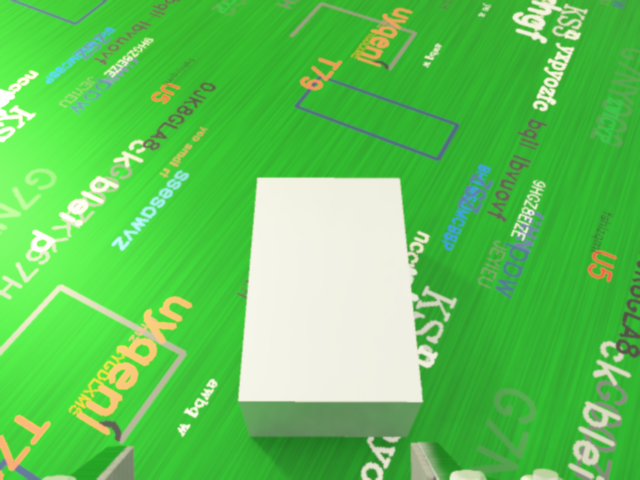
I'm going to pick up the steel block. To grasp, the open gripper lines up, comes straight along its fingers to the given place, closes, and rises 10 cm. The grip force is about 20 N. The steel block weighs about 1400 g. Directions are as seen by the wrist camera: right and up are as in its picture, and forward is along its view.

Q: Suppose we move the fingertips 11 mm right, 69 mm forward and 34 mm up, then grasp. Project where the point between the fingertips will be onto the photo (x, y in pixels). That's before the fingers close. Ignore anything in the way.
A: (319, 303)

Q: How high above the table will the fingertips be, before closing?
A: 23 mm

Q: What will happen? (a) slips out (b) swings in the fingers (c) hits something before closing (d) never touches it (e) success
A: e

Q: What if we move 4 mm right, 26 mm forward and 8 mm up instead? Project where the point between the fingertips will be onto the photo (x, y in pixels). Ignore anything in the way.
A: (293, 410)

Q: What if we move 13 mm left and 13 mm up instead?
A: (218, 419)

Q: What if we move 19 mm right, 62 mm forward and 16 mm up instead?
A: (341, 355)
